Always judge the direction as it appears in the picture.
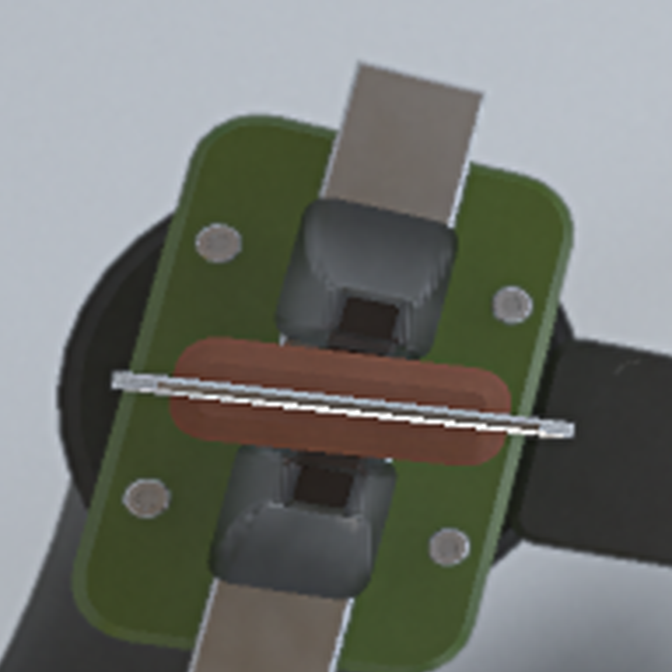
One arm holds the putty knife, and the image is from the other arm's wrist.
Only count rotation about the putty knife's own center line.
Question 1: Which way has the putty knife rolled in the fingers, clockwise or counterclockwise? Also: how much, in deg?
Counterclockwise, 5°

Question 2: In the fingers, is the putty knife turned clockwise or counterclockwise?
Counterclockwise
